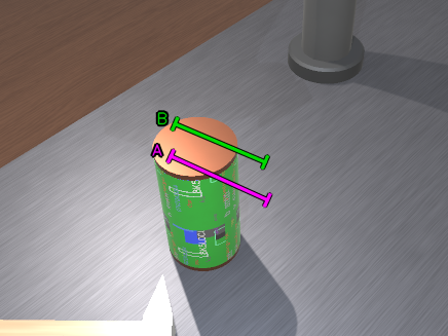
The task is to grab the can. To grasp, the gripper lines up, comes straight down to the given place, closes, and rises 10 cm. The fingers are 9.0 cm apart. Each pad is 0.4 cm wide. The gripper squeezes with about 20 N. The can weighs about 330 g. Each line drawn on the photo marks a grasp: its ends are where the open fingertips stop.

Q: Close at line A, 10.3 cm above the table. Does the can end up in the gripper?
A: No
